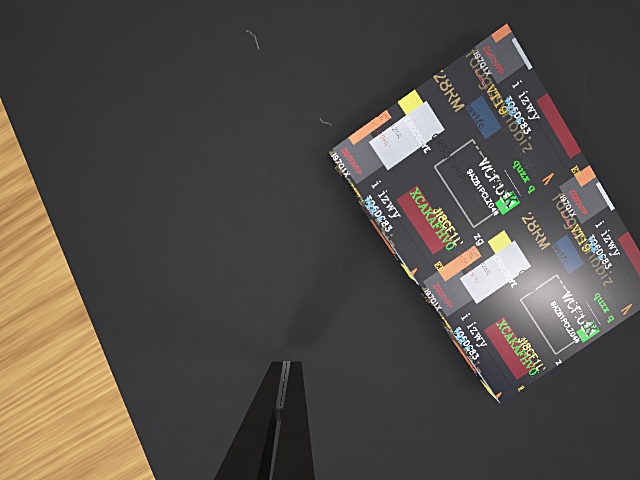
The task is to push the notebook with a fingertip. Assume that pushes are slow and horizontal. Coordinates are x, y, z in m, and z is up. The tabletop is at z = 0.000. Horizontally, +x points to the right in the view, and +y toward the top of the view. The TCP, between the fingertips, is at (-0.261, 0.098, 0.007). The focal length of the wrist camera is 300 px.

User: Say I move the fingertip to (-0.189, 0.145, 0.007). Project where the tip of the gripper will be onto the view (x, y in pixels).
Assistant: (448, 260)

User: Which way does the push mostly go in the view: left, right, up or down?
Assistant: right

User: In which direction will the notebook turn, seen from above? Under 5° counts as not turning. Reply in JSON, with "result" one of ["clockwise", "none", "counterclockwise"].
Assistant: {"result": "none"}
